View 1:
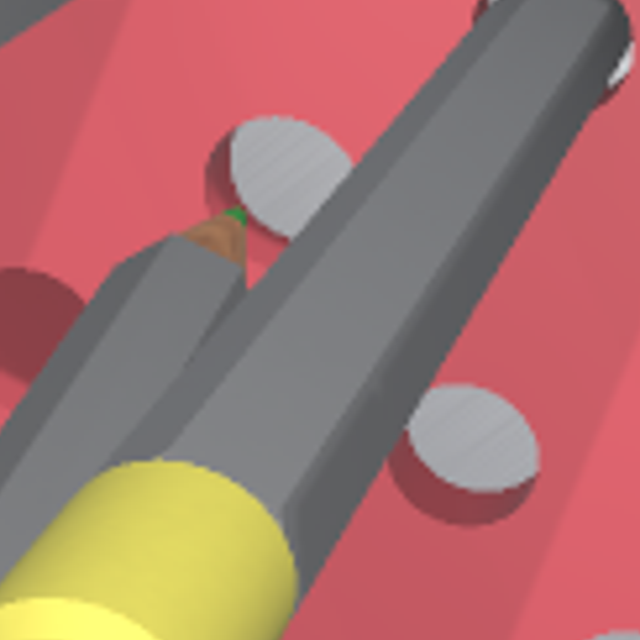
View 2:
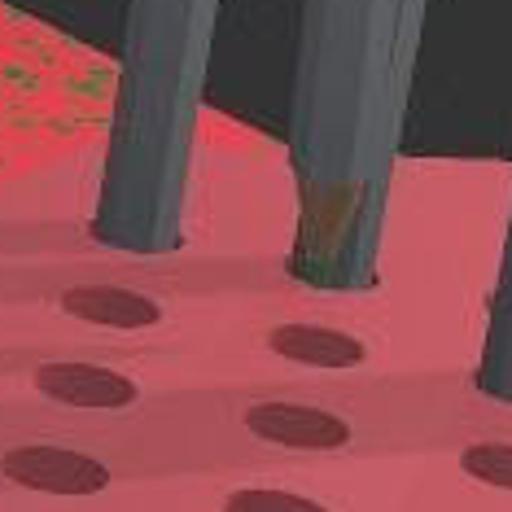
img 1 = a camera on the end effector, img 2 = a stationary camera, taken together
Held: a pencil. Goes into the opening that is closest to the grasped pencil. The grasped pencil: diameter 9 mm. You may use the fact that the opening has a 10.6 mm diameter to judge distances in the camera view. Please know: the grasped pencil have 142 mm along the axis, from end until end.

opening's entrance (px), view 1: [283, 194]
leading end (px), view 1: [238, 213]
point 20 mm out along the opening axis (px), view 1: [201, 285]
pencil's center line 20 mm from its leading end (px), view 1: [155, 346]
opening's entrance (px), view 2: [314, 345]
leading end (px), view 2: [316, 286]
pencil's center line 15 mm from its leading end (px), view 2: [332, 156]
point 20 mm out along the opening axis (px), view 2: [348, 166]
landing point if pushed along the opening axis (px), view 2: [306, 340]
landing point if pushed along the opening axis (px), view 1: [262, 187]
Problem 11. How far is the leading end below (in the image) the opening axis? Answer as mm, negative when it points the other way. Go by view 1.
-0.5
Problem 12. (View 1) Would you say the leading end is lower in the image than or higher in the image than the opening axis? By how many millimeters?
0.5 mm higher
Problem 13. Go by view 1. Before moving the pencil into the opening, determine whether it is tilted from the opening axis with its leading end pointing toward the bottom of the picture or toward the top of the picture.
up
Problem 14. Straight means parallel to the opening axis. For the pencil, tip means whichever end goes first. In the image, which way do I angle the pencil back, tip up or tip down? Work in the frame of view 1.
Tip down
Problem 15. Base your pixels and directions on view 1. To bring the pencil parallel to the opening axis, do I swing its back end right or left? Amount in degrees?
0 degrees
